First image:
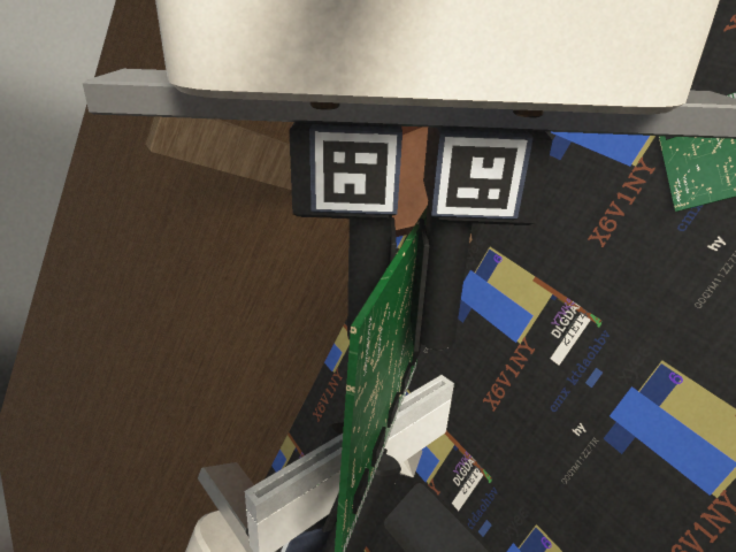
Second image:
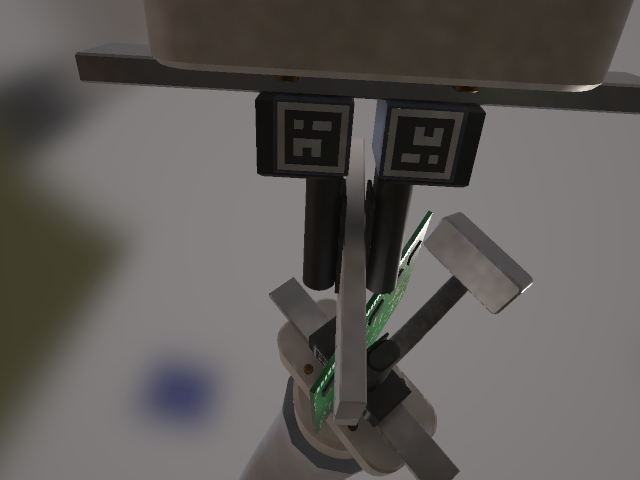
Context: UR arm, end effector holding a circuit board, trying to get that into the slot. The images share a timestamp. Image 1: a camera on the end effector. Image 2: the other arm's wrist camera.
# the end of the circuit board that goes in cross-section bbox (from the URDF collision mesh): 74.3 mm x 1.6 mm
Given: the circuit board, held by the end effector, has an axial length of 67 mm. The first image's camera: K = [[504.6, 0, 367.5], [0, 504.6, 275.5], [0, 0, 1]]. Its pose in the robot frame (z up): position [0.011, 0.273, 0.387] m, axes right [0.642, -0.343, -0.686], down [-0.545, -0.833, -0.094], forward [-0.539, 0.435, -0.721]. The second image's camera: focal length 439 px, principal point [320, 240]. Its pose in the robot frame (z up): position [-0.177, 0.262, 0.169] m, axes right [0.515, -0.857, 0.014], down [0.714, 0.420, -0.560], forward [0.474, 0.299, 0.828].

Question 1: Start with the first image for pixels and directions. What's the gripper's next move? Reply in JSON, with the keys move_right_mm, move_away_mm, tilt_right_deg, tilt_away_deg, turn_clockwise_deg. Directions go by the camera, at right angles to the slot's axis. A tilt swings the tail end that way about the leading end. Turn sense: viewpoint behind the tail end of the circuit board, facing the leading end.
{"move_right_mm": -6.3, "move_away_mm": 8.2, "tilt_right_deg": -1, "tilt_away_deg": 1, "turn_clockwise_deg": 31}

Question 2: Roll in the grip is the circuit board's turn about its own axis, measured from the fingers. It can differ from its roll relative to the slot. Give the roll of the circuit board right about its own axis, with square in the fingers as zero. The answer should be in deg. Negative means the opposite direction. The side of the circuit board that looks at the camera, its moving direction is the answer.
-17
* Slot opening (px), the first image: [363, 429]
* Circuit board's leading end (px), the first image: [383, 443]
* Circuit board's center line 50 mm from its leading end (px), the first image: [402, 299]
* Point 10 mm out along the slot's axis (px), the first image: [365, 405]
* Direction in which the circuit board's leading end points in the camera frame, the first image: [-0.08, 0.86, 0.50]
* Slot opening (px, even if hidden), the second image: [346, 287]
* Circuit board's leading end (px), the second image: [378, 290]
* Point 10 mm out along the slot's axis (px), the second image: [344, 301]
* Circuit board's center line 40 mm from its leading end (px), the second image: [367, 336]
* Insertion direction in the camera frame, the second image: [0.03, -0.54, -0.84]
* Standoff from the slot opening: 3.6 mm
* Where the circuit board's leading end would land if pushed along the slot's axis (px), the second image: [380, 285]
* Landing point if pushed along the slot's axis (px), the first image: [382, 452]
